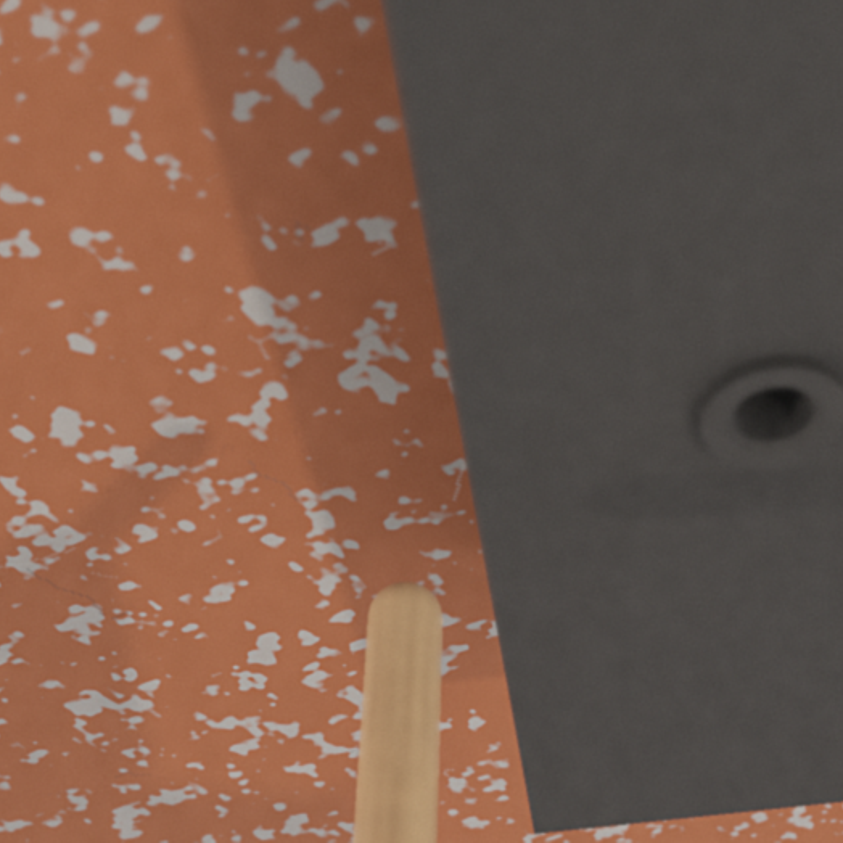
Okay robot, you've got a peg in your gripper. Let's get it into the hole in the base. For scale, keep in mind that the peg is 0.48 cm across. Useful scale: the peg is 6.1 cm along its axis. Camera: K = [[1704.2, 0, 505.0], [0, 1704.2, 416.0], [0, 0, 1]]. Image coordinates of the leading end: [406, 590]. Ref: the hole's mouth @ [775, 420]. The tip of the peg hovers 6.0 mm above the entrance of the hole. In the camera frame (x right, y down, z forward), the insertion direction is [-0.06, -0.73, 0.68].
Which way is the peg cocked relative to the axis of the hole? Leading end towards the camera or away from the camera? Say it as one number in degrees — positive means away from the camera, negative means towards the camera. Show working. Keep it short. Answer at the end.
If it were straight, the peg would be seen about 53° from end-on
It's seen about 52° from end-on
Its rear end leans 53 - 52 = 1° towards the camera, so its leading end points away from the camera
Answer: 1
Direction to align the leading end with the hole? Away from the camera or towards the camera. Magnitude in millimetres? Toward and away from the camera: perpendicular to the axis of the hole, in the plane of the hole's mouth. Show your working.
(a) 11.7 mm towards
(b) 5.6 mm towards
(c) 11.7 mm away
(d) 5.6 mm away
Leading end at [406, 590], hole at [775, 420]
Gap along the axis ≈ 6.0 mm
Pushed straight in, it lands at [404, 519]
Its miss has a component of 54.9 px away from the camera
Scale that way ≈ 9.74 px/mm
Offset = 54.9 / 9.74 = 5.6 mm
Answer: b
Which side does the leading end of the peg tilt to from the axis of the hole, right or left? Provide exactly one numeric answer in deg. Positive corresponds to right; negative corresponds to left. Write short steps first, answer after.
Leading end at [406, 590]
10 mm back along its center line: [400, 718]
If it were straight, that would be at [409, 719]
The difference has a component of 8.3 px left
At about 16.04 px/mm, that's 8.3 / 16.04 = 0.5 mm
Its rear end leans asin(0.5 / 10) = 3° that way, so its leading end points right
Answer: 3
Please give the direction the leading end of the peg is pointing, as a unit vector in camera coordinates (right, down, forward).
[0.00, -0.72, 0.69]
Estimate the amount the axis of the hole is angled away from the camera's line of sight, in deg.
49
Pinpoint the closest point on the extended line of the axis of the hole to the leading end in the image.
[791, 490]
